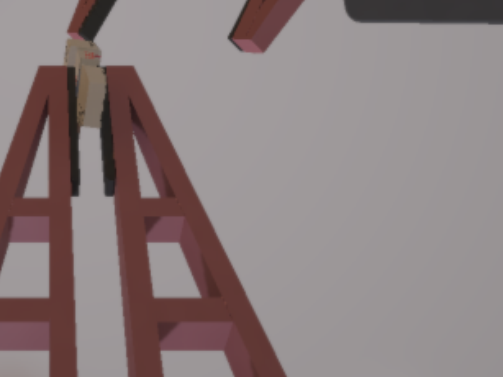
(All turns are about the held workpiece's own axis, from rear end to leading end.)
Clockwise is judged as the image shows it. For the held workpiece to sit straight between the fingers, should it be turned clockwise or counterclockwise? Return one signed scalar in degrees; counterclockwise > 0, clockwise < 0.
8
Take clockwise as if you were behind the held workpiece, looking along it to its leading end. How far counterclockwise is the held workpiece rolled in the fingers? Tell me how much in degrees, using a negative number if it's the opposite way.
-8
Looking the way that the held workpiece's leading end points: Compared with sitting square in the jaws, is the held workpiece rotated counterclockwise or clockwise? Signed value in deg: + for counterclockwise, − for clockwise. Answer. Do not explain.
-8
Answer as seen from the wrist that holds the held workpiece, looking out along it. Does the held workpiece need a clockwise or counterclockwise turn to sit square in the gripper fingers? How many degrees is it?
Counterclockwise, 8 degrees
